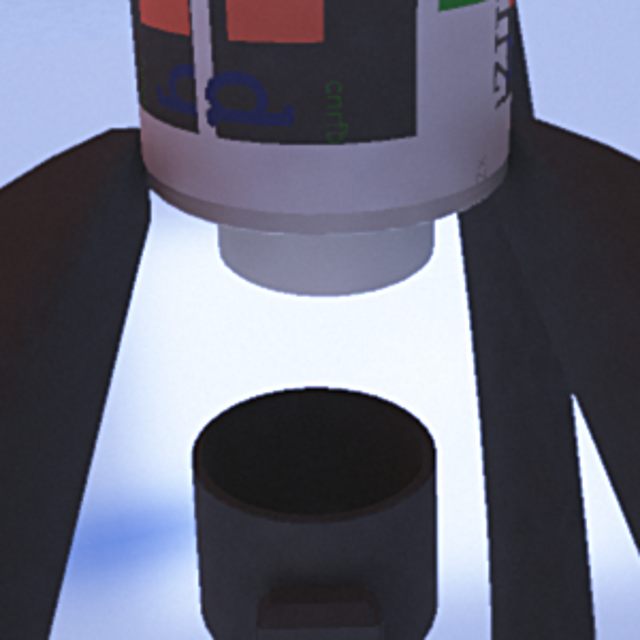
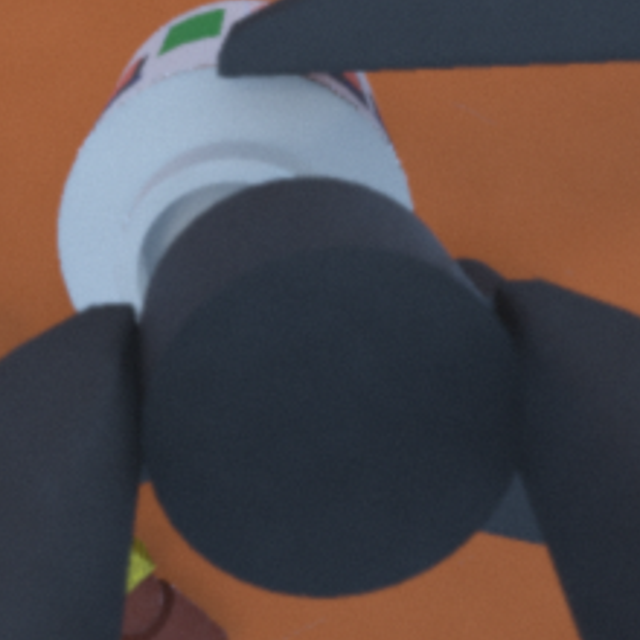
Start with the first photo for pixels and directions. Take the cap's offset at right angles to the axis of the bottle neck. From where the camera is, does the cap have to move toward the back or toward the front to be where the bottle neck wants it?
back
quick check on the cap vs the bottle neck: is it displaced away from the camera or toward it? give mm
toward the camera, 9.6 mm
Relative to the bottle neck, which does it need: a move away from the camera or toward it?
away
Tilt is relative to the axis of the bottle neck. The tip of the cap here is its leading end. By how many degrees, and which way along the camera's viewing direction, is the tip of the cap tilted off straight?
6° away from the camera
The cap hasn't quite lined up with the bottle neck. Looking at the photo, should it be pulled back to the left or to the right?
It should be pulled back to the right.
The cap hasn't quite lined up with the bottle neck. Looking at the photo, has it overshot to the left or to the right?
It has overshot to the left.
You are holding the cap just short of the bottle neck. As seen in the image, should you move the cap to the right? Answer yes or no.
Yes
